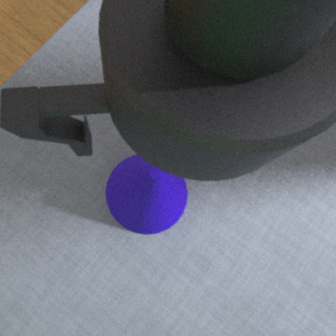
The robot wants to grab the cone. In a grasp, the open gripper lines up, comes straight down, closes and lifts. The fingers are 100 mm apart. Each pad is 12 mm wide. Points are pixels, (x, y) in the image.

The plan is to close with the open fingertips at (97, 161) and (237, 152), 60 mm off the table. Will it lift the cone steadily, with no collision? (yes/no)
no
